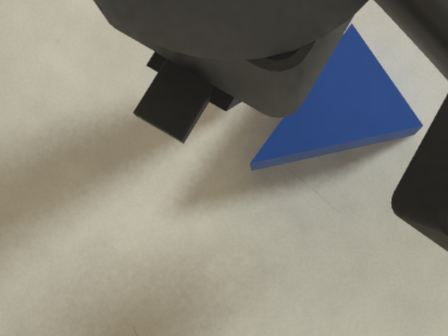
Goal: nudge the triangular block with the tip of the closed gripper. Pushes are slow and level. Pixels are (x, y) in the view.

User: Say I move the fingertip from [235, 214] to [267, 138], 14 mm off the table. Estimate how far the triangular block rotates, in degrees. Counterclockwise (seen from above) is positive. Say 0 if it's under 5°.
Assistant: -18
